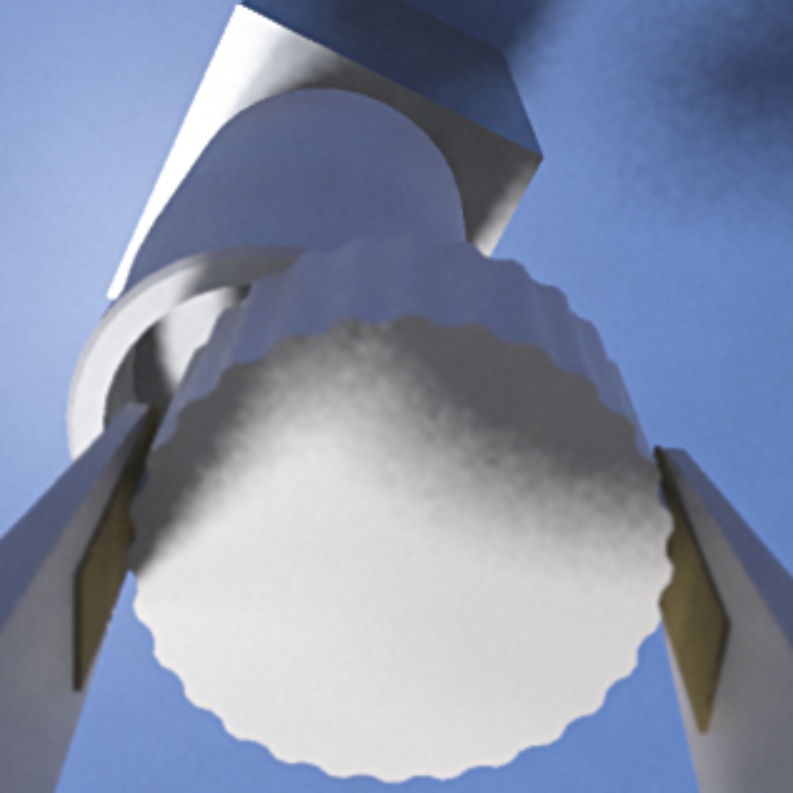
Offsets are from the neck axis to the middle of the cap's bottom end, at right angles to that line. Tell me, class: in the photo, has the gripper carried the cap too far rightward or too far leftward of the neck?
It has carried it too far rightward.

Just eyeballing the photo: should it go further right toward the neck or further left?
It should go further left.

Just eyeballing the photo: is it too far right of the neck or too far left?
It's too far right.
